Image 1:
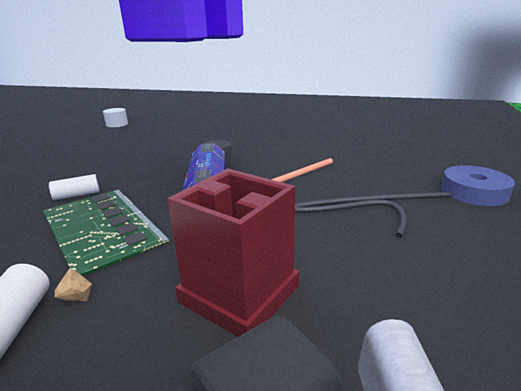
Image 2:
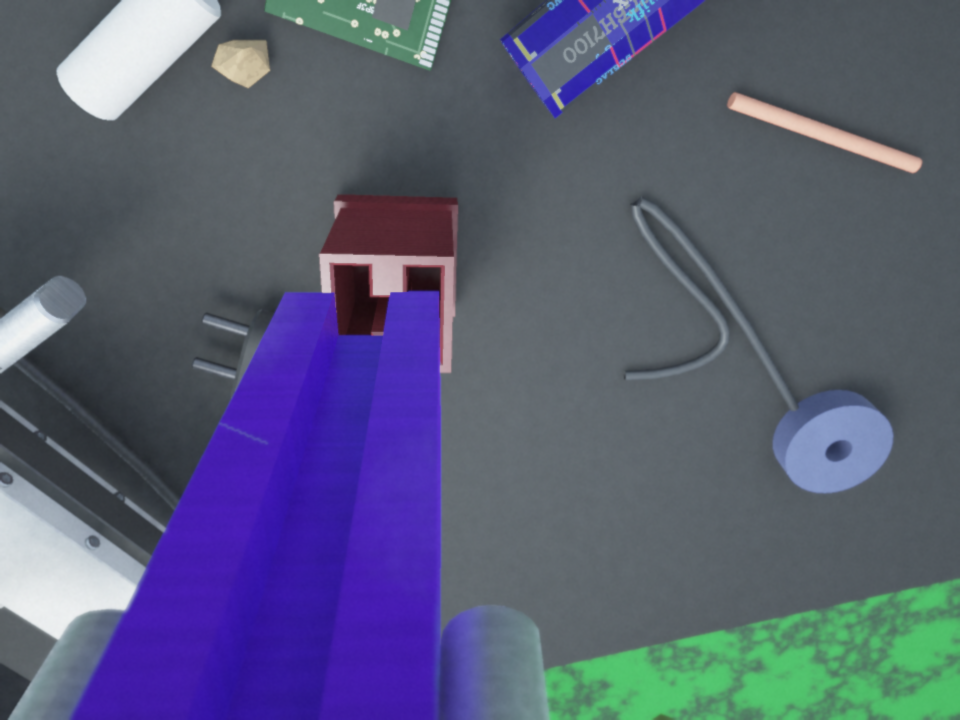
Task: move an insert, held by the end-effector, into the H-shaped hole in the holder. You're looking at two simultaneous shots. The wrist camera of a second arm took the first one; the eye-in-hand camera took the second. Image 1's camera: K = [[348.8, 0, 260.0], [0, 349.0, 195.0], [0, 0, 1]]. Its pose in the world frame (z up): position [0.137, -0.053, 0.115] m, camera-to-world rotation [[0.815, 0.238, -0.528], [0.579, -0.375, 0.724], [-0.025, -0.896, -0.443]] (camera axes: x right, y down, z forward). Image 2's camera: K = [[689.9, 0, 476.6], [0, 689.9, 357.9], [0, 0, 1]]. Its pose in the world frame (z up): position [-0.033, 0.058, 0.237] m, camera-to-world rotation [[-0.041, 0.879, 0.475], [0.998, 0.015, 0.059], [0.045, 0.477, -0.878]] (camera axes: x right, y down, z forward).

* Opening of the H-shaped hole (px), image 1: x=233, y=191
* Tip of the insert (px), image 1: x=186, y=39
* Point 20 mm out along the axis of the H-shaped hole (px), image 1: x=229, y=144
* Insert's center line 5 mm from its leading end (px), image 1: x=184, y=24
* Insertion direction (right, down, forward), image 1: [0.03, 0.90, 0.44]
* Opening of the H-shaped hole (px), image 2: x=388, y=316
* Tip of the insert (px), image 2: x=367, y=356
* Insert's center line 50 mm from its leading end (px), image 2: x=335, y=522
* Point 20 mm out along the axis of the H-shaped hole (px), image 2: x=383, y=348
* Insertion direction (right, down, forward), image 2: [-0.05, -0.48, 0.88]
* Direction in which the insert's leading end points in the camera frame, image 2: [-0.05, -0.48, 0.88]
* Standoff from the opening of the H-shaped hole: 56.6 mm
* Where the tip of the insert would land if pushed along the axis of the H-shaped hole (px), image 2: x=386, y=259
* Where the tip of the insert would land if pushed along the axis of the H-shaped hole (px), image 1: x=202, y=182

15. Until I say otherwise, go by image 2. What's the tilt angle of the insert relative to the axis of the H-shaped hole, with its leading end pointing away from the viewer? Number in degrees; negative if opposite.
0

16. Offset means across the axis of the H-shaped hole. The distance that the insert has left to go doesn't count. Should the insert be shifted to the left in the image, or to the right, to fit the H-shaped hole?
It should be shifted to the right.

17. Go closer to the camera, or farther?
Farther.

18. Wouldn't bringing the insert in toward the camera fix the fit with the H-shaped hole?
No

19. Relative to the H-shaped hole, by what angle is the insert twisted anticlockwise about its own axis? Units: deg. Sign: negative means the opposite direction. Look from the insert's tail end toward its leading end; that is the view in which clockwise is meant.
2

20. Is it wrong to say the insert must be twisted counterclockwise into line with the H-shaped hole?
Yes
